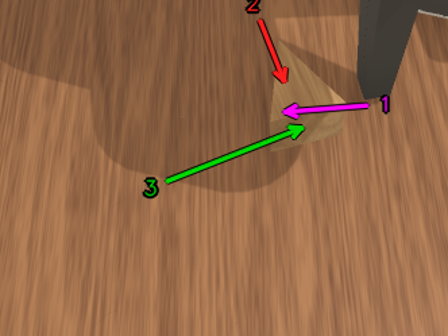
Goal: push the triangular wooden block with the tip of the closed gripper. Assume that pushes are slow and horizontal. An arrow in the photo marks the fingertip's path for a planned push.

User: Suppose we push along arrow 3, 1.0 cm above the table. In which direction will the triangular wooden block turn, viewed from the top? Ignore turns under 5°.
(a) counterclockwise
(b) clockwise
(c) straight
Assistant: a

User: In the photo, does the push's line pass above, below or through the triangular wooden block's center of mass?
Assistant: Below it

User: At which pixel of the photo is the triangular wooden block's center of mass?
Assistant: (297, 103)

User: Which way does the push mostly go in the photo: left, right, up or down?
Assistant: right

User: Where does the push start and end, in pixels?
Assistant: From (167, 180) to (301, 128)
